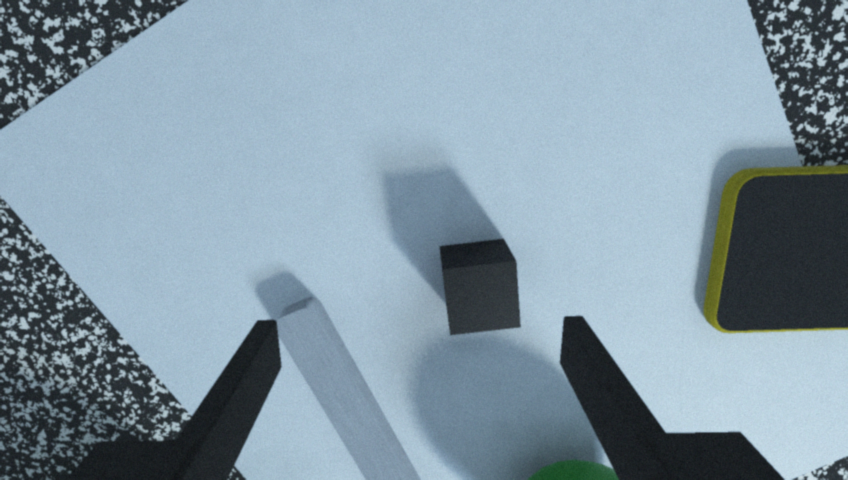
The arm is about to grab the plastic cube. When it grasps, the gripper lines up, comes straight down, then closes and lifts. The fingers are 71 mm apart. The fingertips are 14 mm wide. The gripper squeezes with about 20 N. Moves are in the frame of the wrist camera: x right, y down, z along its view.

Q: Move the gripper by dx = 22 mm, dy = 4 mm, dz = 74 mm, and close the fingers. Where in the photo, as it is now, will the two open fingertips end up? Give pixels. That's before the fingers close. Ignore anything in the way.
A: [389, 314] and [564, 311]

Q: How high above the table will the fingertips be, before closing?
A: 15 mm

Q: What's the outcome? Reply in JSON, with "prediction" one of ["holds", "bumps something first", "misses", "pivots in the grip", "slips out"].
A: {"prediction": "holds"}

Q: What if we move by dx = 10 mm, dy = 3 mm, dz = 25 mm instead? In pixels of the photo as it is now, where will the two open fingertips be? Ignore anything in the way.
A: [337, 335] and [569, 332]

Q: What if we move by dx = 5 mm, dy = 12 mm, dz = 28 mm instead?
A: [322, 362] and [550, 359]

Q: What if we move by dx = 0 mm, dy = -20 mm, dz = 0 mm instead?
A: [280, 265] and [560, 262]

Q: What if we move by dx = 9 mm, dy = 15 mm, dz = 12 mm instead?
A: [325, 387] and [581, 383]
